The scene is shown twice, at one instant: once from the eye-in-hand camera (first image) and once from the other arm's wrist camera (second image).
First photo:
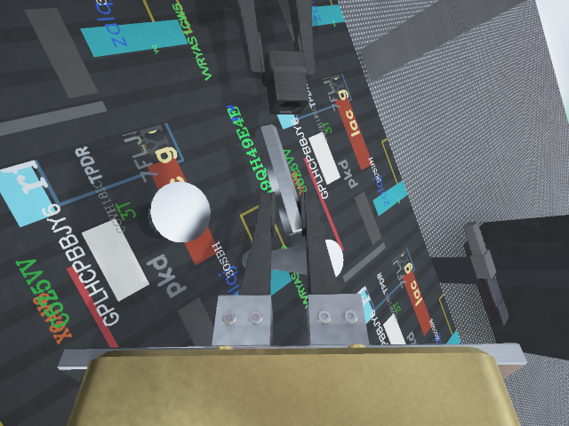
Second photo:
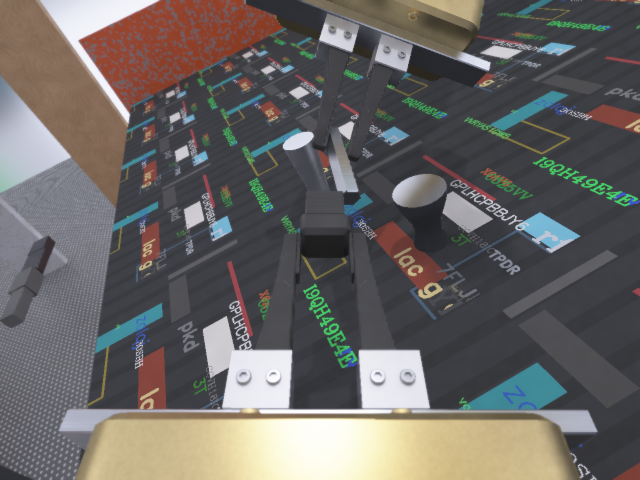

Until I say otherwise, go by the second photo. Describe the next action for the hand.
Swing the held hex bit's tail end 9 degrees to the right and 3 degrees further from the camera, pivoting on its tip. Roll it 10 degrees clockwise, as seen from its tail end. Move the held hex bit 10.9 mm to the left and 4.8 mm nearer to the camera. Then slide it straight in.

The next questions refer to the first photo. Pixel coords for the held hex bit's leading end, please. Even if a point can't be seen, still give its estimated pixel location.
(265, 128)

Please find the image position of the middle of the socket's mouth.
(289, 107)

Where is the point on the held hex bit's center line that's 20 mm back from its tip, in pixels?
(277, 170)

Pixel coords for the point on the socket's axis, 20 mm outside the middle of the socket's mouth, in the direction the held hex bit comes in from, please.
(295, 150)

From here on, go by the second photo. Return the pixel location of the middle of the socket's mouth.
(324, 203)

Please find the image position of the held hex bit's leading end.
(350, 198)

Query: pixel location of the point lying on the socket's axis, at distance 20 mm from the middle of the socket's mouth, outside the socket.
(324, 173)

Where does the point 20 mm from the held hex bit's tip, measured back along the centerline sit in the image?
(341, 169)

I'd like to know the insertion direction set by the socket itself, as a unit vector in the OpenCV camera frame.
[-0.01, 0.73, -0.69]

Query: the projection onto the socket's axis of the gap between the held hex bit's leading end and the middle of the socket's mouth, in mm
8.1 mm

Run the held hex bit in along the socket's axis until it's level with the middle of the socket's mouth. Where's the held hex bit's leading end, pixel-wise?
(351, 211)

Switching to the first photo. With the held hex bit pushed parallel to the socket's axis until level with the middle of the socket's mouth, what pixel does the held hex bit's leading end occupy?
(262, 111)

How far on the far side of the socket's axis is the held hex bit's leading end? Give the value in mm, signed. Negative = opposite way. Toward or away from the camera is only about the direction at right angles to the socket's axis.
0.4
